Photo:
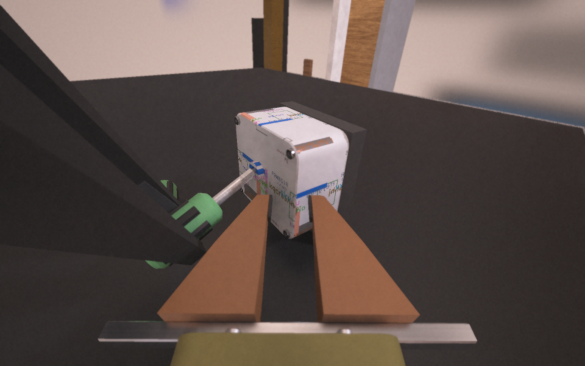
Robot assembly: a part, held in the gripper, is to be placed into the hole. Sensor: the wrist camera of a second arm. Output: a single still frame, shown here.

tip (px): (252, 172)
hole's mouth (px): (253, 171)
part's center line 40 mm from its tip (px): (200, 214)
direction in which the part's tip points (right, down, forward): [0.67, -0.62, 0.42]
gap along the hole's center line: 2.5 mm
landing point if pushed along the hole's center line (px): (255, 171)
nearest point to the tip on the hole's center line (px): (250, 172)

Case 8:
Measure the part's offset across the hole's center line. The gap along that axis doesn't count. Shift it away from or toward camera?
Away

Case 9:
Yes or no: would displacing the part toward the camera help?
No

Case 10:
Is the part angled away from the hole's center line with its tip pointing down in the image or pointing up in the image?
up

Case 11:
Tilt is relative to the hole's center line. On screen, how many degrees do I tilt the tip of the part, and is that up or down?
22°, down

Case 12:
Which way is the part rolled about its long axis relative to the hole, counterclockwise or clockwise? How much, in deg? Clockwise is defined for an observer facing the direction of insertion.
Can't tell exactly from this view: probably between 44° clockwise and 4° counterclockwise. I'd look again from closer, or from another side.
